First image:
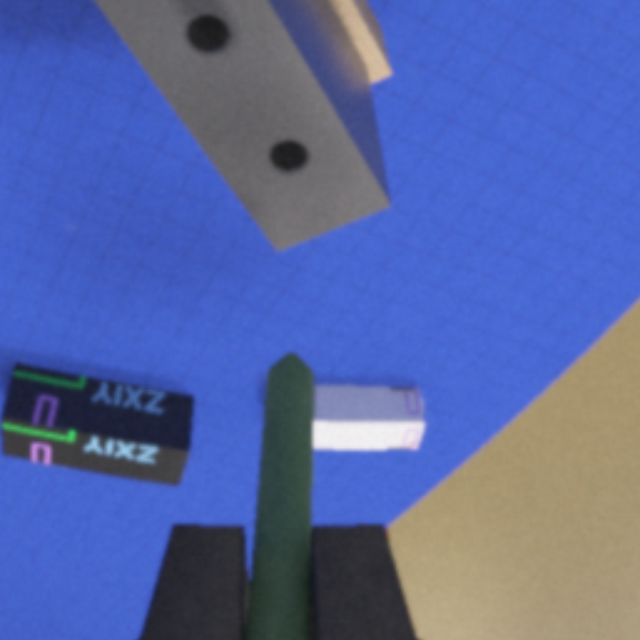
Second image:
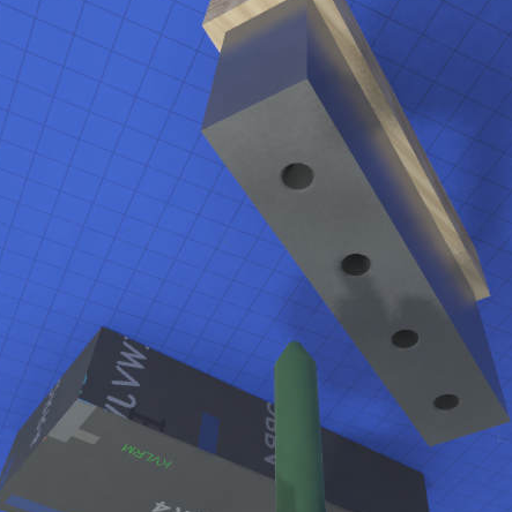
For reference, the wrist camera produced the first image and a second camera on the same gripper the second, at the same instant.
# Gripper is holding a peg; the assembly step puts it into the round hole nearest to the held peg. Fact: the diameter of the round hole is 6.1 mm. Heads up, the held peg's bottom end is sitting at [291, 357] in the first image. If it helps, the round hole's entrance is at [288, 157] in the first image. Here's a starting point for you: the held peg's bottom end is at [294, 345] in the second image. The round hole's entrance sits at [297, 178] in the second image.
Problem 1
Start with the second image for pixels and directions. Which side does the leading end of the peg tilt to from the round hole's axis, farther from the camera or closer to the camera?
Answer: Closer
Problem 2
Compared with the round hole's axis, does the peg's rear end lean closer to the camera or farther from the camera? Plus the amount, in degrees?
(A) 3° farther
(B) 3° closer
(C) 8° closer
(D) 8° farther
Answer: D
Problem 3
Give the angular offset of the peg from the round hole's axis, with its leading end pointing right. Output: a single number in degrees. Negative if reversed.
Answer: -3
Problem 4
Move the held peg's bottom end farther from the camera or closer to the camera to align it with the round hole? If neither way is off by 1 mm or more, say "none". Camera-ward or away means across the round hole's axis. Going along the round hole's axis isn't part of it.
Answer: none
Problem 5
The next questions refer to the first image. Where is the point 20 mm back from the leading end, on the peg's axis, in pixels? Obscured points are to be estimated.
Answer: [285, 483]
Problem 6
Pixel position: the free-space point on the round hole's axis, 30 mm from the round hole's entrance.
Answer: [290, 291]
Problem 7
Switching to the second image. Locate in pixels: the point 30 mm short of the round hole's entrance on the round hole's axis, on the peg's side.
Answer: [295, 287]
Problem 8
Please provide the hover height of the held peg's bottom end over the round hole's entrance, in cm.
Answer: 4.16
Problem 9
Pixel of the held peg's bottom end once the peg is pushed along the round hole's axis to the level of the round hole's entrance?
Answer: [297, 178]
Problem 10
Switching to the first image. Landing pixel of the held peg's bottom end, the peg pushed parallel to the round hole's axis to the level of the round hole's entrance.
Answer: [288, 157]
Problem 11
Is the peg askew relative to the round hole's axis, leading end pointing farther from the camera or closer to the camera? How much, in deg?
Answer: 8° farther
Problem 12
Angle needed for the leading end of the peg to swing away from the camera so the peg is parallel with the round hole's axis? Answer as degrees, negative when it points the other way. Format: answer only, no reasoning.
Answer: -8
